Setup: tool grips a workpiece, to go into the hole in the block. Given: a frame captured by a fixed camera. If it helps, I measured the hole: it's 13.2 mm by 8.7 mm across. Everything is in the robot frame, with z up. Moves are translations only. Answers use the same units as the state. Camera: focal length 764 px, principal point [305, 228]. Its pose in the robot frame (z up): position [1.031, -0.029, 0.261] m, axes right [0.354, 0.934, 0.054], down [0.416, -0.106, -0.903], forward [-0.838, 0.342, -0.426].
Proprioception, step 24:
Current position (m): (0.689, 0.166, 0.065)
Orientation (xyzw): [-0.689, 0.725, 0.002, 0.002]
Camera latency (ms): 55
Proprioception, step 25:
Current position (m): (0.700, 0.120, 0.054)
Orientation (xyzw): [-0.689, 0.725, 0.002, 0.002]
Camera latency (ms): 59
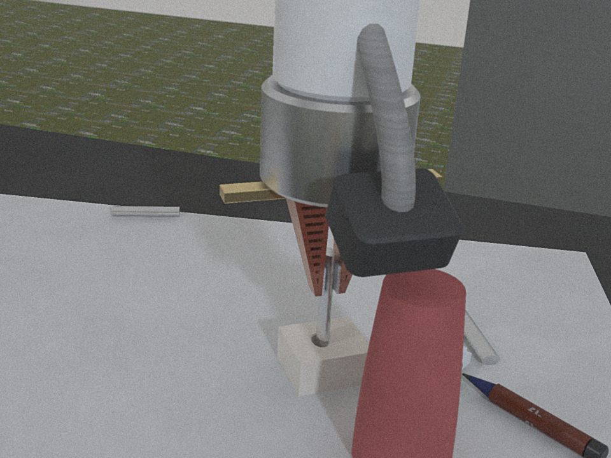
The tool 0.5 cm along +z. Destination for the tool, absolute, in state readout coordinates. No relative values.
(0.700, 0.120, 0.059)
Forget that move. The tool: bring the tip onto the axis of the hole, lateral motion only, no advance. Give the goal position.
(0.700, 0.118, 0.054)
